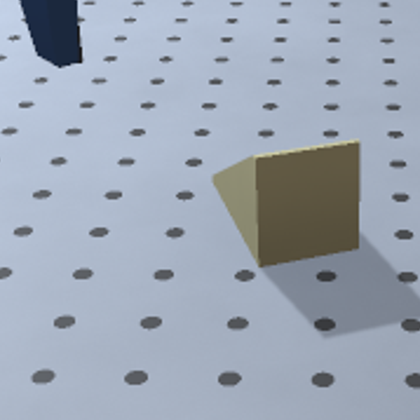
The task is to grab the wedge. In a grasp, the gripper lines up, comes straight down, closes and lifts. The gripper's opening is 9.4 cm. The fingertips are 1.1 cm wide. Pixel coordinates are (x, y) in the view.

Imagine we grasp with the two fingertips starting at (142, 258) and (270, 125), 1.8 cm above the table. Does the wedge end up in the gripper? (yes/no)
no
